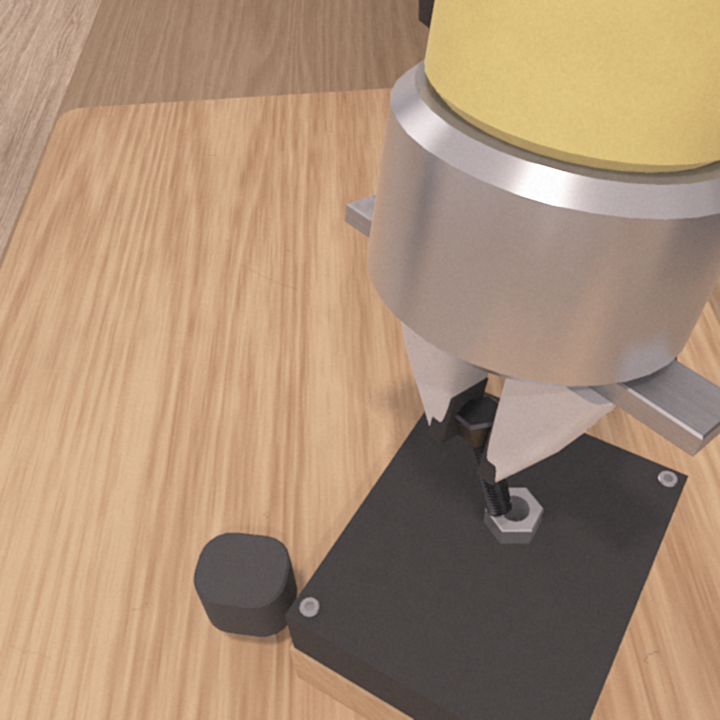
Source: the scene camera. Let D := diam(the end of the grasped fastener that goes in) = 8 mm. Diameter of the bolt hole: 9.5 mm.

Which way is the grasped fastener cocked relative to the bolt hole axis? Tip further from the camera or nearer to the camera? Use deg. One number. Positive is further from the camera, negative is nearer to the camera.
-9
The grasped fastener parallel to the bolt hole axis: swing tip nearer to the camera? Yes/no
no
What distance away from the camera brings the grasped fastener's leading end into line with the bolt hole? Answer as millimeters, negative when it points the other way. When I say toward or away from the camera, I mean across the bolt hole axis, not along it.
+6.1
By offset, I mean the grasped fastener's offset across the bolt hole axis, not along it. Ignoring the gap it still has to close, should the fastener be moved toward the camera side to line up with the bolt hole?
No
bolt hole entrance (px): (514, 508)
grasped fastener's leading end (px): (499, 508)
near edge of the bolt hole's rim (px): (512, 521)
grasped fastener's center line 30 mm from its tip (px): (485, 436)
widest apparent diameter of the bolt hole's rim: 31 px
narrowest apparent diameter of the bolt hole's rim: 26 px
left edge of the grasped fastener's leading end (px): (486, 507)
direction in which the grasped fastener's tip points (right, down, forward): [0.23, 0.78, 0.58]
